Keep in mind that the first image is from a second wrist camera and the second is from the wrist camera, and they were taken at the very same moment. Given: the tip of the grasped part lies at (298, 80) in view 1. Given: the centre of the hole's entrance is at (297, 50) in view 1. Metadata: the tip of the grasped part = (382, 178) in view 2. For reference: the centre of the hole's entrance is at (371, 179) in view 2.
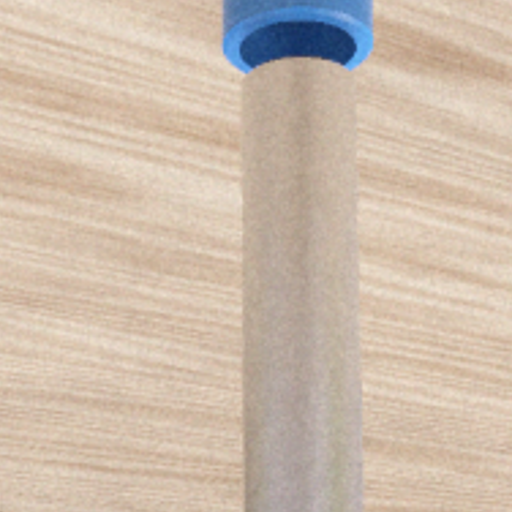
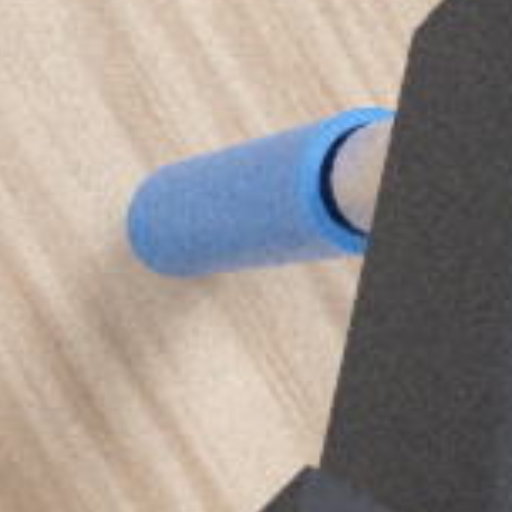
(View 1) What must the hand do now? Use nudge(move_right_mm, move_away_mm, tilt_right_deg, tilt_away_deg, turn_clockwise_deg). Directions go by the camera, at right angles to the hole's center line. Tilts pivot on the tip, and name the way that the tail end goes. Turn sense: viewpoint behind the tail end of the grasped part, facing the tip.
nudge(0.0, 0.1, 0, 0, 0)
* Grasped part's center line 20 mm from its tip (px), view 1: (300, 279)
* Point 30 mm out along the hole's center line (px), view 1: (301, 350)
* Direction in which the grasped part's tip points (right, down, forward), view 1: [0.00, -0.98, 0.21]
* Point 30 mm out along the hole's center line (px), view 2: (492, 154)
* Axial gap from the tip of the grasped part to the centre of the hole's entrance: 3 mm
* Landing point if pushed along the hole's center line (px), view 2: (370, 180)
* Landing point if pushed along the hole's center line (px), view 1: (297, 49)
